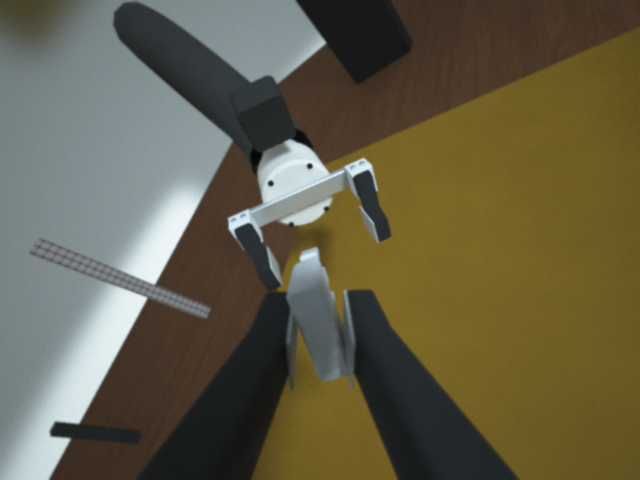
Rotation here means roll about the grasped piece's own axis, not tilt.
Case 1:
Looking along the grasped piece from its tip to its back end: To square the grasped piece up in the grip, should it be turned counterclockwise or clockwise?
Counterclockwise
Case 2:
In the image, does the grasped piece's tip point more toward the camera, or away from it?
Away
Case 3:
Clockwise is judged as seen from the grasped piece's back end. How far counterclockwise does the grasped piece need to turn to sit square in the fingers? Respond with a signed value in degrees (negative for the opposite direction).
-18
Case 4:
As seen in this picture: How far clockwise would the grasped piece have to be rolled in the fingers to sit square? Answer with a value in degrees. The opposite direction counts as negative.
18
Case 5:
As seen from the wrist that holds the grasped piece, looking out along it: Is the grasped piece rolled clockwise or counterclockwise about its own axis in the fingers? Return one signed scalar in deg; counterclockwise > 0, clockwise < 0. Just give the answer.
18
